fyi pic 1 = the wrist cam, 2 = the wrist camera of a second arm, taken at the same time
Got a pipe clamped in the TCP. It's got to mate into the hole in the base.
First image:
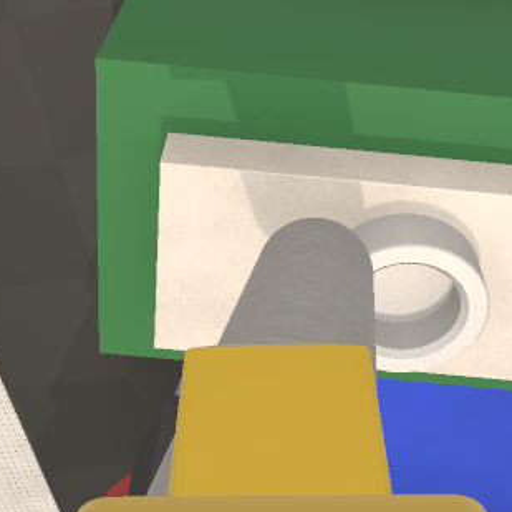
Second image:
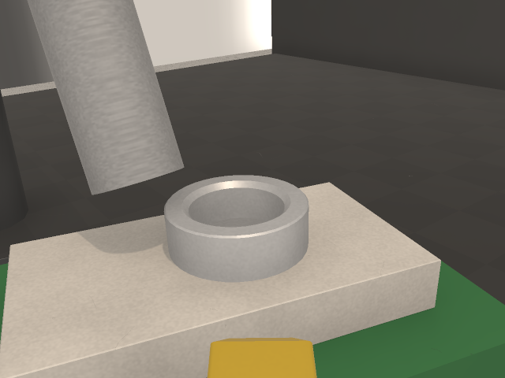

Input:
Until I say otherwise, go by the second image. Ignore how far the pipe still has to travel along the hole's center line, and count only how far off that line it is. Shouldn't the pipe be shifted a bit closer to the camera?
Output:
Yes
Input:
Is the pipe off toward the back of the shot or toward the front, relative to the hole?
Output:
Toward the back
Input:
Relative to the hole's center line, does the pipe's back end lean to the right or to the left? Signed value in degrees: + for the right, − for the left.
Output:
-11
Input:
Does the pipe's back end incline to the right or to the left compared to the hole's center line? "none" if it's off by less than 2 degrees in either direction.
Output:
Left
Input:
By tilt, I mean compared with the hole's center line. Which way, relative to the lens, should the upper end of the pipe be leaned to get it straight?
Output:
Toward the lens
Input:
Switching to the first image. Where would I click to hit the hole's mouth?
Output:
[405, 312]
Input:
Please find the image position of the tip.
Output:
[314, 274]
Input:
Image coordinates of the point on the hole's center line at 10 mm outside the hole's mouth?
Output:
[411, 346]
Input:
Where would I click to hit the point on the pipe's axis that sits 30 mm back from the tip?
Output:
[303, 328]
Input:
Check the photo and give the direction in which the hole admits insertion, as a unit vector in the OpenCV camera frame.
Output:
[0.04, -0.52, 0.85]
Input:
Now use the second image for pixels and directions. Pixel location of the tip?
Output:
[138, 180]
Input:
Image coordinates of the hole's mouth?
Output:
[236, 201]
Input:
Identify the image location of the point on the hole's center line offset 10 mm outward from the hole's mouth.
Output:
[234, 161]
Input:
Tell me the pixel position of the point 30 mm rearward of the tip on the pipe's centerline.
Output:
[99, 56]
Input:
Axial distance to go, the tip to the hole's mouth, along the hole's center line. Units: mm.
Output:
4.9 mm
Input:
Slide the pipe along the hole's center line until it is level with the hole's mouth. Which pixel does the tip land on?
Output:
[141, 199]
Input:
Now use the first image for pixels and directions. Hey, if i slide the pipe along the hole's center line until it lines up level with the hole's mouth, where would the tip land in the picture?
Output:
[314, 259]
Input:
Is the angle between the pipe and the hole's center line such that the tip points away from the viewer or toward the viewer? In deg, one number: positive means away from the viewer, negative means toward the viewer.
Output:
21
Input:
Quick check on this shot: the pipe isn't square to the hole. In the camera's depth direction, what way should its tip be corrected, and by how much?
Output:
Toward the camera, 21°
